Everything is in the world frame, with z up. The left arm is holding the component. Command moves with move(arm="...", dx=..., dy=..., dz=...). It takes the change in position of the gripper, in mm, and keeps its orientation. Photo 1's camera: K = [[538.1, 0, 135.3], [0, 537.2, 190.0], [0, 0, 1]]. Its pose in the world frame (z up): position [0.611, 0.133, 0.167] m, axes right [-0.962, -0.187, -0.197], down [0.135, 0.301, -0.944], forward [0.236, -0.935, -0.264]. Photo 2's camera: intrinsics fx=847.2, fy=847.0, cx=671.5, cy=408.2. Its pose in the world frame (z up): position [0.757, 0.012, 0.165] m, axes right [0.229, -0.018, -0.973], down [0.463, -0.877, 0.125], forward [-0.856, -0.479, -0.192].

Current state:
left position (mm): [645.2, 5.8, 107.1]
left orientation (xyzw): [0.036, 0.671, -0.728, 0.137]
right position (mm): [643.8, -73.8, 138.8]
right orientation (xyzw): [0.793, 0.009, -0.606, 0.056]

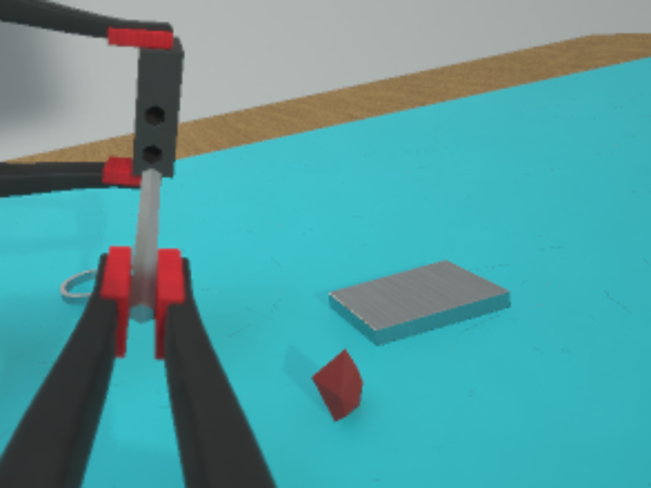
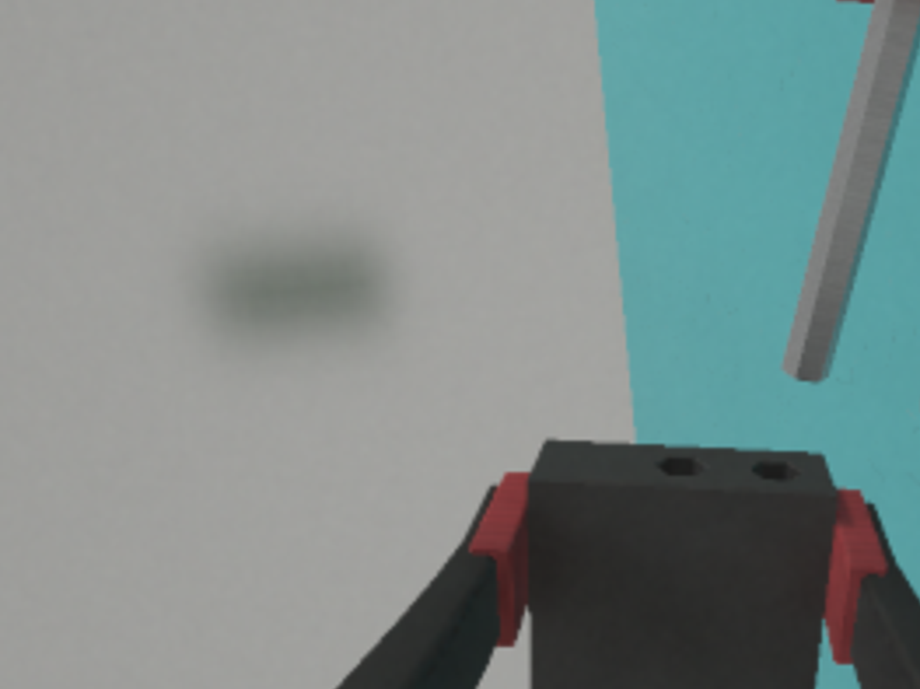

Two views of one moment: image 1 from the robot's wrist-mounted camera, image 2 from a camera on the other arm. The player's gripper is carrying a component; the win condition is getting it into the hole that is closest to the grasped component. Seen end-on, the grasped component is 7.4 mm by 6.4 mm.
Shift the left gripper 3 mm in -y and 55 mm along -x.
move(arm="left", dx=-55.0, dy=-3.0, dz=0.0)
